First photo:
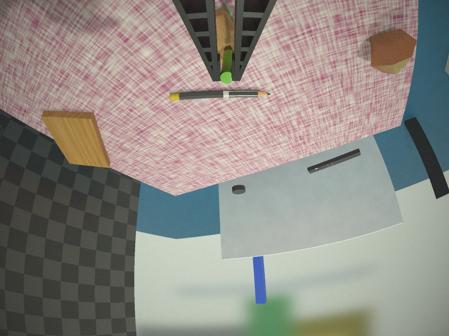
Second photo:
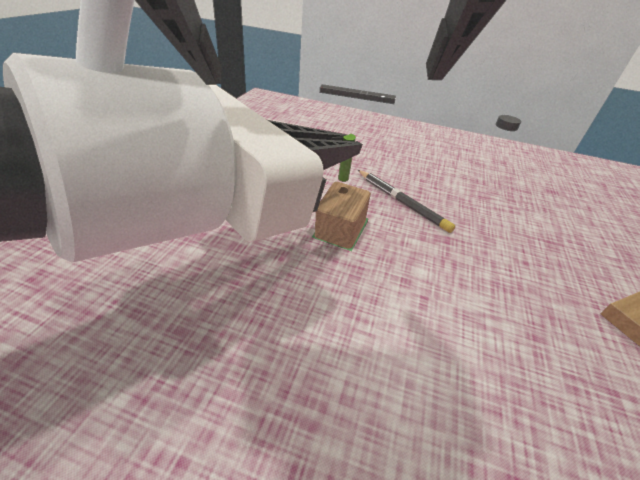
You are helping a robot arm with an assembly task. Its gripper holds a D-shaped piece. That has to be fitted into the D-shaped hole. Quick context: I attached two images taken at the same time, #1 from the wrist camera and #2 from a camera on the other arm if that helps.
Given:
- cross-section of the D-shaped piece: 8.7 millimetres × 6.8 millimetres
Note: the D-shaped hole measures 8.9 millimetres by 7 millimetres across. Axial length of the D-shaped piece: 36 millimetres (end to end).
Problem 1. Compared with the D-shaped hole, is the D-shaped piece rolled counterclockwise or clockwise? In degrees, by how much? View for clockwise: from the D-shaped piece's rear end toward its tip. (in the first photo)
clockwise, 26°

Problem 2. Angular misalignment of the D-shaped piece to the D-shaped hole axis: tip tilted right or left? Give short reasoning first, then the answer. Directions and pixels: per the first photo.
Tip at (229, 54)
30 mm back along its center line: (227, 73)
If it were straight, that would be at (230, 73)
The difference has a component of 2.3 px left
At about 1.59 px/mm, that's 2.3 / 1.59 = 1.4 mm
Its rear end leans asin(1.4 / 30) = 3° that way, so its tip points right
Final answer: right

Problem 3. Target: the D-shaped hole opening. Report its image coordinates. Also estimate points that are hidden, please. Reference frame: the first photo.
(229, 50)

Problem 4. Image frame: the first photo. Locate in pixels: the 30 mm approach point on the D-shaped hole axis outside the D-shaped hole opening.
(230, 66)

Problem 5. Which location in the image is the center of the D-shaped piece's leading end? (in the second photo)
(343, 178)

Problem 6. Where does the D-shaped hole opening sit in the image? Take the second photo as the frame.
(342, 190)

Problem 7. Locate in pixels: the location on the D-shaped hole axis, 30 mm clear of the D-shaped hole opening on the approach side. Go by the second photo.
(346, 157)

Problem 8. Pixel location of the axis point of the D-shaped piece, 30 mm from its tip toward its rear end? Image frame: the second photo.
(348, 144)

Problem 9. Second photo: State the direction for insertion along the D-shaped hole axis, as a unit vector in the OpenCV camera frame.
[-0.04, 0.69, 0.72]

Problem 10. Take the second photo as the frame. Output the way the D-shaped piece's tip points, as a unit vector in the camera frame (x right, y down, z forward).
[-0.07, 0.66, 0.75]

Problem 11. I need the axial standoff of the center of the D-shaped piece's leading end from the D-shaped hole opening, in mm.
12.4 mm

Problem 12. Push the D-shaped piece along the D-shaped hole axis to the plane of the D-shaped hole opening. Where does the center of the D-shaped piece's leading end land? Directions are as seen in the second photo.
(341, 191)

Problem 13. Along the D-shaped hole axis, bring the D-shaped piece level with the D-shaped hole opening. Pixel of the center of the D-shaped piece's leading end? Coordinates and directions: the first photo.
(228, 48)
